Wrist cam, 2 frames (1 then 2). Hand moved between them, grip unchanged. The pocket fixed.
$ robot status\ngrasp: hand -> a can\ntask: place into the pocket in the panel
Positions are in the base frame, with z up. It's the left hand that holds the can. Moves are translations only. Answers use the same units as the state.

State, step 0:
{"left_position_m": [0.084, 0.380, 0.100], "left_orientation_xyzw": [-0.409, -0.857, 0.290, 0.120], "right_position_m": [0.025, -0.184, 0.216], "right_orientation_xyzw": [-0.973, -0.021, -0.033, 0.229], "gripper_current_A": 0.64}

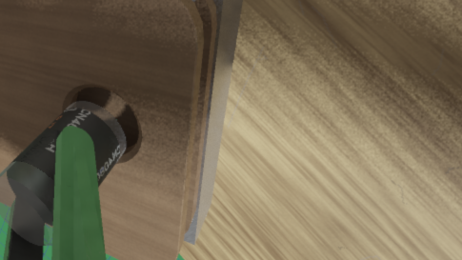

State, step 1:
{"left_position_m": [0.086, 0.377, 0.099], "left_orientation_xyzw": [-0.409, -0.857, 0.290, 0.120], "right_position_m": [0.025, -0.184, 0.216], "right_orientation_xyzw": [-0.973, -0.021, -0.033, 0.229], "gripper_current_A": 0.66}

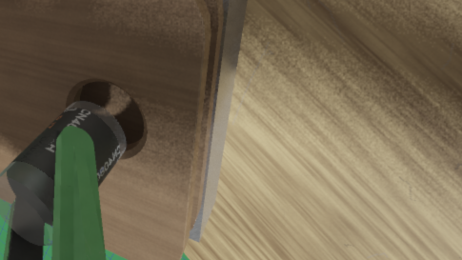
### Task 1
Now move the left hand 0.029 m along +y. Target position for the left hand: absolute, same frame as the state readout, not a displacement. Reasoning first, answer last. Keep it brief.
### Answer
Now at [0.086, 0.377, 0.099]
Move by [0.000, 0.029, 0.000]
x: 0.086 + 0.000 = 0.086
y: 0.377 + 0.029 = 0.406
z: 0.099 + 0.000 = 0.099
Final answer: [0.086, 0.406, 0.099]
